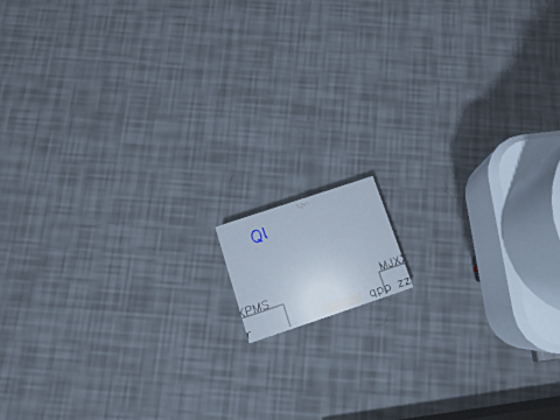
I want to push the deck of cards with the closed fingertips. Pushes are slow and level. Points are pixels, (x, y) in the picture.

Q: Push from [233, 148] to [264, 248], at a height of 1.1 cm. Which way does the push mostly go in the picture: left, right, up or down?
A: down

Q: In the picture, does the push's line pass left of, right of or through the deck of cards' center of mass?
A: Left of it

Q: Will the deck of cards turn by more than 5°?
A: Yes
